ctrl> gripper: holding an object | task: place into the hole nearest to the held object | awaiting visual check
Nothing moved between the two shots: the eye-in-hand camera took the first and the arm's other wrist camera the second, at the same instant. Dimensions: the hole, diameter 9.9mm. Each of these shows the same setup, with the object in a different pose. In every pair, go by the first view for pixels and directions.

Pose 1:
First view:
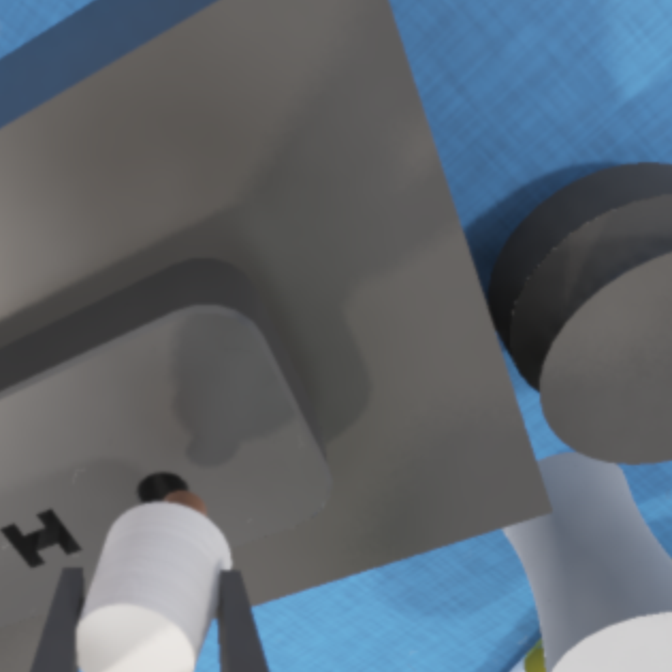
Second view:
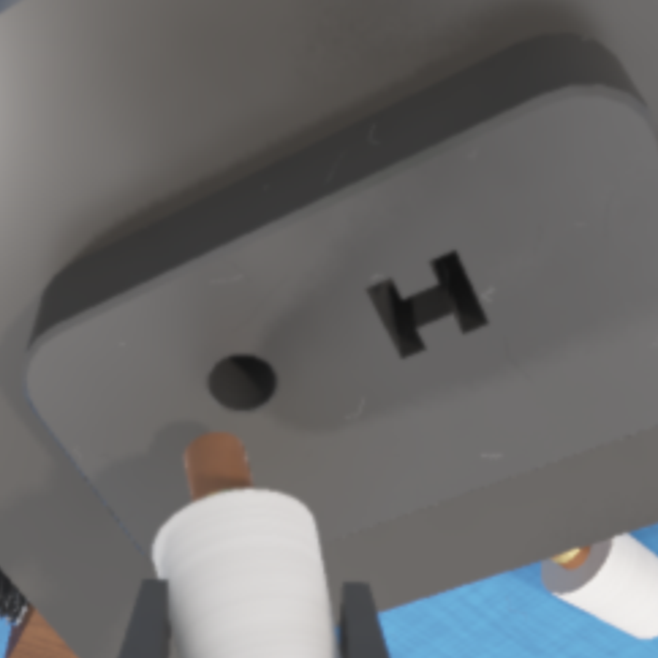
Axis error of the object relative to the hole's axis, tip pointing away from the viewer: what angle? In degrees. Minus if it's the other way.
11
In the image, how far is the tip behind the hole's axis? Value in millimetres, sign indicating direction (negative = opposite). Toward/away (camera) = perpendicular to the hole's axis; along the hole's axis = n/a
-4
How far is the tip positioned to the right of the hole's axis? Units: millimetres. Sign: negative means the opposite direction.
4

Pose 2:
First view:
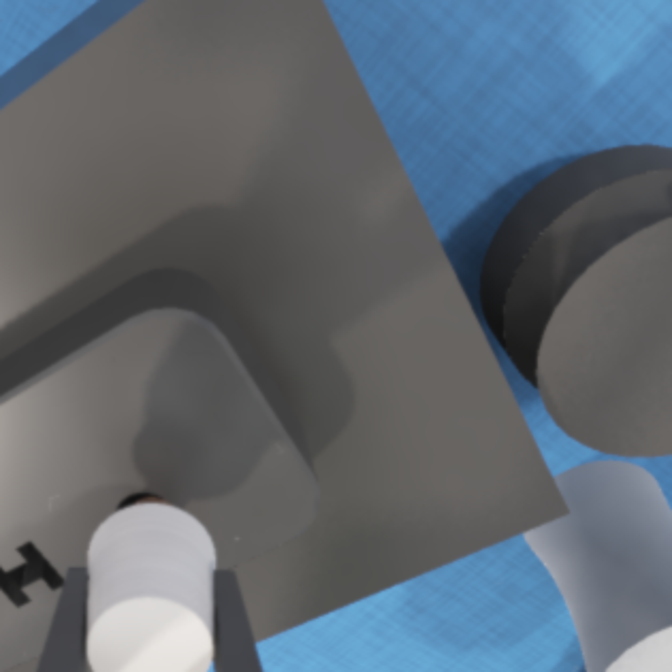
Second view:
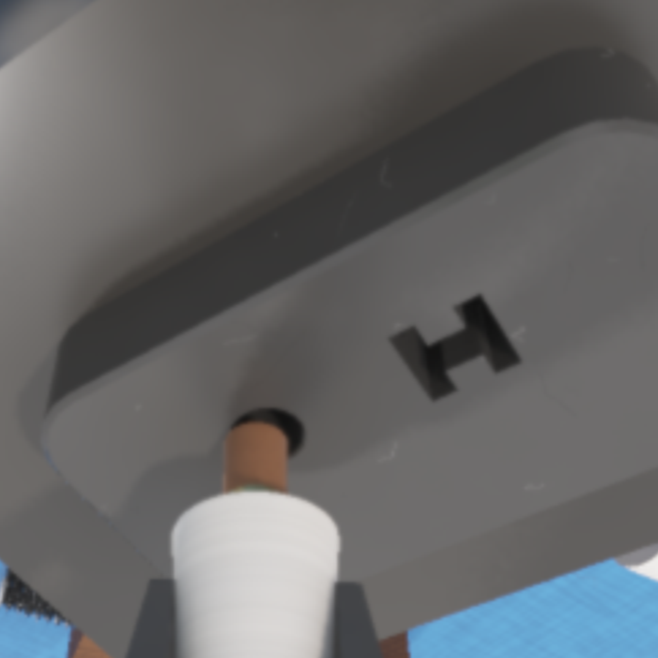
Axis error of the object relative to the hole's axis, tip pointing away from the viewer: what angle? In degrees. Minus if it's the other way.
9
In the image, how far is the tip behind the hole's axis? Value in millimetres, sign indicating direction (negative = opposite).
0
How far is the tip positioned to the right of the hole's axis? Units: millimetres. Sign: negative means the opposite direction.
2

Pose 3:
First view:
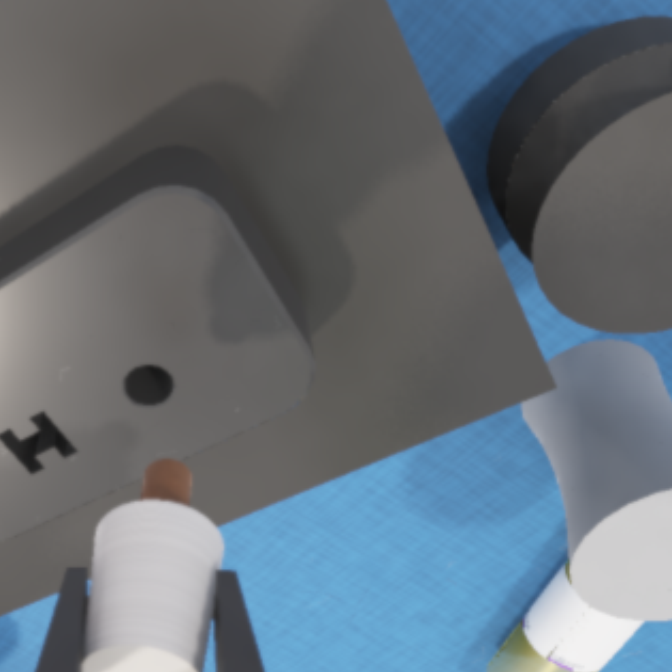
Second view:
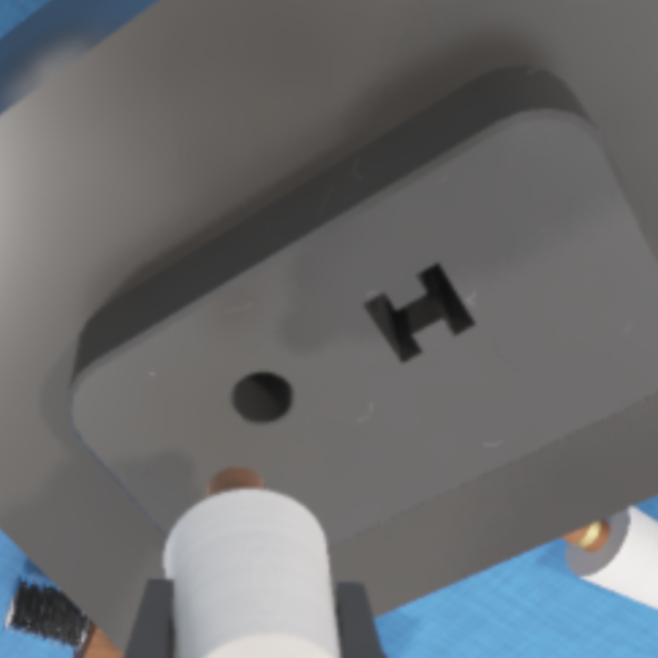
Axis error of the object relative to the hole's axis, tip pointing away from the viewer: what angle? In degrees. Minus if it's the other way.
-5
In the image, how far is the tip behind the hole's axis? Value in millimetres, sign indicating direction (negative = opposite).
1
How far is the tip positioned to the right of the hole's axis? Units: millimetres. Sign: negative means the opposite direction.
5
